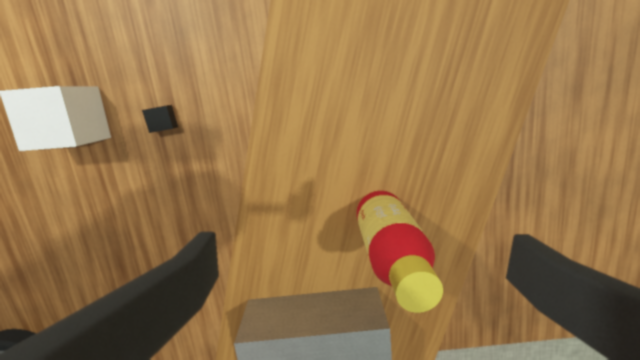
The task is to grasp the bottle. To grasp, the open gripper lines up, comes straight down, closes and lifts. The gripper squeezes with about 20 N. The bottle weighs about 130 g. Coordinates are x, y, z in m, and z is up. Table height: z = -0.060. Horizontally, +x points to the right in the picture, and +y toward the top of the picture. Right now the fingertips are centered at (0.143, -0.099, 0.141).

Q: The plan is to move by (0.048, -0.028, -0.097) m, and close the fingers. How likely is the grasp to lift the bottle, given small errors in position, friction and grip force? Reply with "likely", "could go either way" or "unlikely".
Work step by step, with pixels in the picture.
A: Open fingertips: (340, 220) and (492, 221)
Their height above the table: 0.104 m
Way in: clear.
Between the pads: nothing. They close 0.011 m to the side of it.
Answer: unlikely

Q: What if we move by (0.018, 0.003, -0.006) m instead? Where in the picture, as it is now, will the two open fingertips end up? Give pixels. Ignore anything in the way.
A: (272, 239) and (551, 241)

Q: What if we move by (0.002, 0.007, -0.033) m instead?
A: (243, 202) and (473, 204)

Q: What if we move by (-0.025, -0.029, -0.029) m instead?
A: (185, 281) and (405, 282)

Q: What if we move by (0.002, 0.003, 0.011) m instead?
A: (212, 263) and (539, 265)
